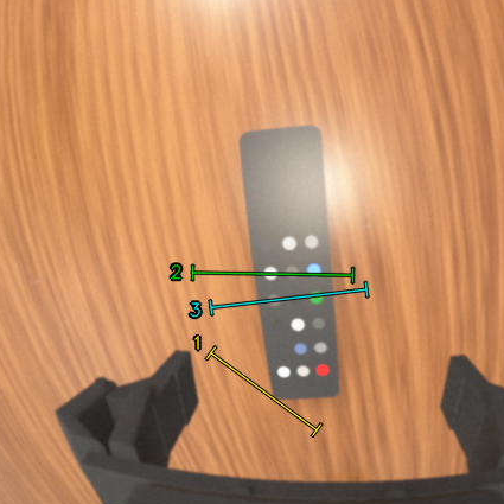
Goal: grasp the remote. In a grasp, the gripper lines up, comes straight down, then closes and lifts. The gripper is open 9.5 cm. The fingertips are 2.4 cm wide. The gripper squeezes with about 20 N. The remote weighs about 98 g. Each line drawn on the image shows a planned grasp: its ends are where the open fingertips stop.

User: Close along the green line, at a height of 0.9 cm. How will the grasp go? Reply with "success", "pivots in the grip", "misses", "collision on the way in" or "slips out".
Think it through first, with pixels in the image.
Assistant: Open fingertips: (192, 272) and (352, 275)
Way in: clear.
The fingers overlap it by 0.8 cm from their tips.
Width at the pads: 4.2 cm
Once gripped, the pads press on it head-on.
Weight: about 98 g
Center of mass: (294, 274), 0.1 cm horizontally from the middle of where it's gripped
The pads can hold that.
Answer: success
